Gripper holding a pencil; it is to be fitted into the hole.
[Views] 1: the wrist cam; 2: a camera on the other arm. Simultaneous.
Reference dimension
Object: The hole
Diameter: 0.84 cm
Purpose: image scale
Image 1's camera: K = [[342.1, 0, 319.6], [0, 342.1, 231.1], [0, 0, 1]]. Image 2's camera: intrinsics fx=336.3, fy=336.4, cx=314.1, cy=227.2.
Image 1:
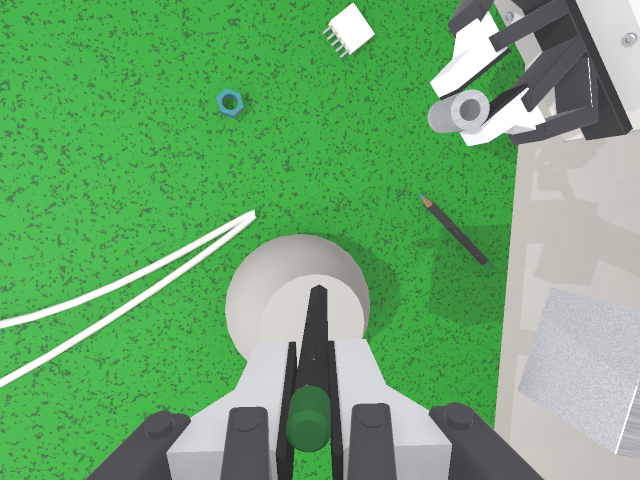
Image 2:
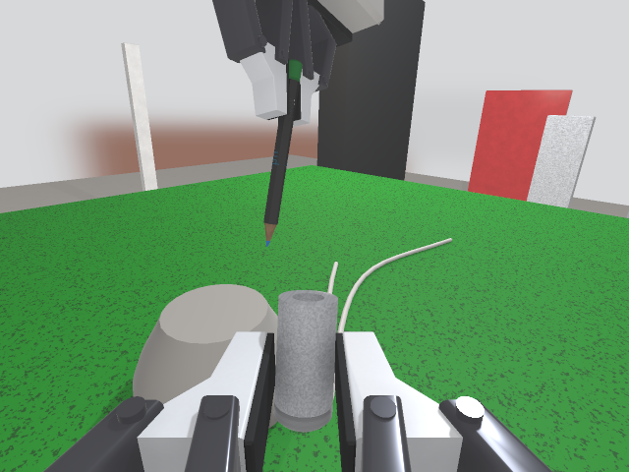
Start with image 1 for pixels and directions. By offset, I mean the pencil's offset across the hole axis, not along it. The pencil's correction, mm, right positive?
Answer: 60.5 mm

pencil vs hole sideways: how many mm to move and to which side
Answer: 60.5 mm, right

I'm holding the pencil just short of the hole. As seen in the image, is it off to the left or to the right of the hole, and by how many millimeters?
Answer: To the left, 60.5 mm

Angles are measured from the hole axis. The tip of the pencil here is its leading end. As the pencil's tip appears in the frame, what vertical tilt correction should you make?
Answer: Tip tilted up

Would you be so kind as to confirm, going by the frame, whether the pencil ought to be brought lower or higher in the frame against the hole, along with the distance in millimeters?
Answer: Higher, 74.4 mm

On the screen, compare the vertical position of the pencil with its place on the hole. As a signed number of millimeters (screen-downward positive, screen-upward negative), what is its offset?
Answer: +74.4 mm

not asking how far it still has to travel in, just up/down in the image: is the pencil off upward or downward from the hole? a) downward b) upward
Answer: a
